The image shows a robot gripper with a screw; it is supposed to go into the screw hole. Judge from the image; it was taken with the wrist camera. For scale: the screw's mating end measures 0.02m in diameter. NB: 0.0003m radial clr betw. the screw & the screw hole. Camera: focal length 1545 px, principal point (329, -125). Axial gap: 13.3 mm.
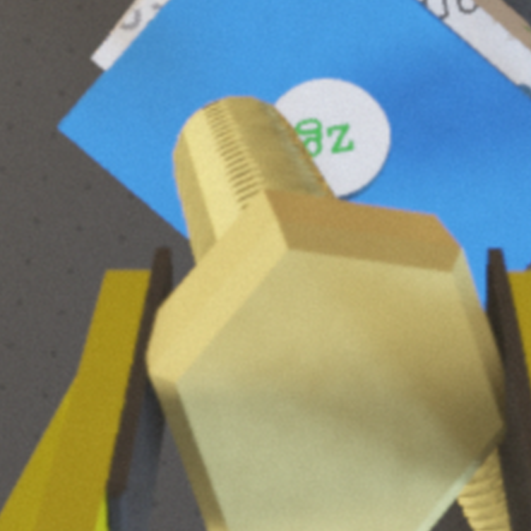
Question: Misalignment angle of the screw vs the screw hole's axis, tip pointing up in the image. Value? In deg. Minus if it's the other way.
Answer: -1
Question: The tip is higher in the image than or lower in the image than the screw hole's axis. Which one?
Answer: higher
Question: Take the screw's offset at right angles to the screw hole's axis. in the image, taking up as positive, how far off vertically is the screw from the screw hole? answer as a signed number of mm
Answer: +1.1 mm
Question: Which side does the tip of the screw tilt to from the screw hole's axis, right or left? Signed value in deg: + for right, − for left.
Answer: -9
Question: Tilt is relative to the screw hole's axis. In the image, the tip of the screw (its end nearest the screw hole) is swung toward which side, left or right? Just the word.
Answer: left
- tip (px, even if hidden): (236, 157)
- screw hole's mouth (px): (326, 142)
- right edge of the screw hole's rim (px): (390, 142)
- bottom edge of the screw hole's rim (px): (326, 204)
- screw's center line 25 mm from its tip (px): (255, 201)
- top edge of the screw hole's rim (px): (326, 79)
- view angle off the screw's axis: 15 degrees
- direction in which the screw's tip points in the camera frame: [-0.16, -0.06, 0.98]
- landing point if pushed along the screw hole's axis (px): (241, 135)
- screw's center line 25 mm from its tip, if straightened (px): (225, 205)
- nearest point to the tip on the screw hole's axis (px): (326, 164)
